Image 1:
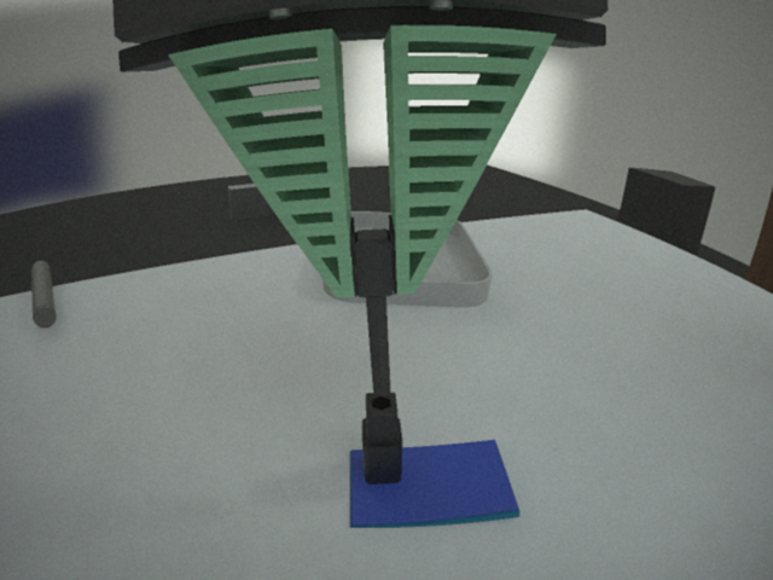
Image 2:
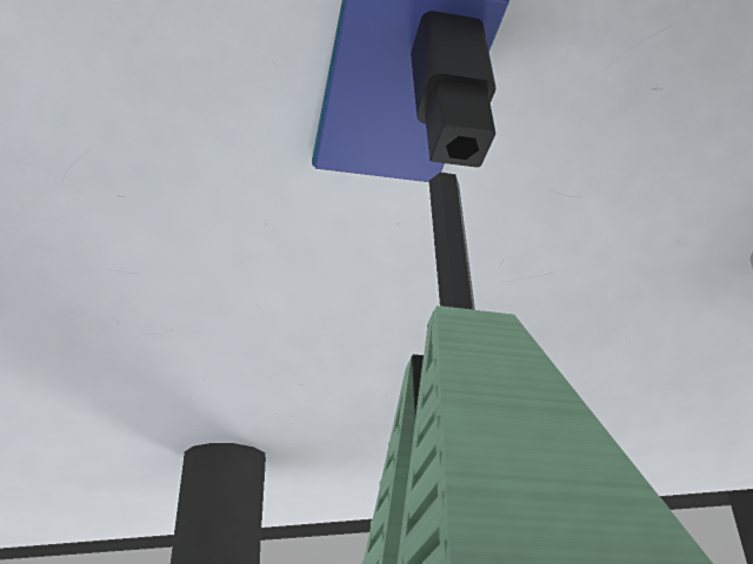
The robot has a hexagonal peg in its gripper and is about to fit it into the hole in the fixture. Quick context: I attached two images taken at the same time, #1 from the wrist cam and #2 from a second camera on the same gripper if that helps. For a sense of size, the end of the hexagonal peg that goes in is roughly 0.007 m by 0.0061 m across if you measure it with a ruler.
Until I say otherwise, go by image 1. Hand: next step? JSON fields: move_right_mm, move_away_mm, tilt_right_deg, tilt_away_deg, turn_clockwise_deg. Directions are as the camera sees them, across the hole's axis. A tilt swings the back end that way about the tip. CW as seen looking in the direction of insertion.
{"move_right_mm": -0.3, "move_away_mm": 5.5, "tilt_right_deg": 2, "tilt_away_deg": 1, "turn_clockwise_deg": -1}
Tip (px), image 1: [381, 389]
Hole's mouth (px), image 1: [381, 403]
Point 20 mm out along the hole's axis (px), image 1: [380, 360]
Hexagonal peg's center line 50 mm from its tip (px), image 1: [373, 255]
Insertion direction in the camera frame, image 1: [0.00, 0.90, 0.44]
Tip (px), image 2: [444, 182]
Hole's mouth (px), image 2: [462, 148]
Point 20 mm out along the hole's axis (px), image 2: [472, 214]
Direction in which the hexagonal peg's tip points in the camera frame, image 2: [-0.02, -0.79, 0.61]
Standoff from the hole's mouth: 1.2 cm
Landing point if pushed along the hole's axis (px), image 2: [439, 145]
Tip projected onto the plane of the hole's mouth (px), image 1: [382, 413]
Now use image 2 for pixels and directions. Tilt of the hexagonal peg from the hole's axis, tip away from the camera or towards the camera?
Away
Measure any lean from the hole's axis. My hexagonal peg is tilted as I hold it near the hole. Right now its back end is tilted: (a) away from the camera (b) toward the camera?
b
